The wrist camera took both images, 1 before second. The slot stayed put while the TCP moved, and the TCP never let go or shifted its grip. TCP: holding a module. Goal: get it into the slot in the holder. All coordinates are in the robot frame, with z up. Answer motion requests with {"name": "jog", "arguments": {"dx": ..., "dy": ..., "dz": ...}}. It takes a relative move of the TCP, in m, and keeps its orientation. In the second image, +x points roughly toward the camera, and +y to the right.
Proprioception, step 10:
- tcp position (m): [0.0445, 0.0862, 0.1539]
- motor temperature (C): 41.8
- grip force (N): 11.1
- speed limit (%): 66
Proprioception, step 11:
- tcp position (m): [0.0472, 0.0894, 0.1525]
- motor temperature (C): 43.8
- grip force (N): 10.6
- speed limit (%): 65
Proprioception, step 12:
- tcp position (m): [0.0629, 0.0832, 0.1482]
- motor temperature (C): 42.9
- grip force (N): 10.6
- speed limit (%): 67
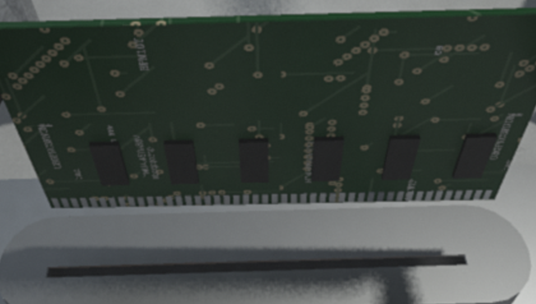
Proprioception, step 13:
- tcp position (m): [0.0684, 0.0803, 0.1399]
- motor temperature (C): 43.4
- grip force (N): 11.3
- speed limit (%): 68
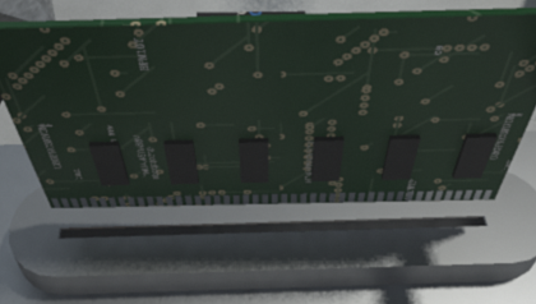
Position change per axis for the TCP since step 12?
[0.0055, -0.0029, -0.0083]
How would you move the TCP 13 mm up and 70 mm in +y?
{"name": "jog", "arguments": {"dx": 0.0000, "dy": 0.0700, "dz": 0.0130}}
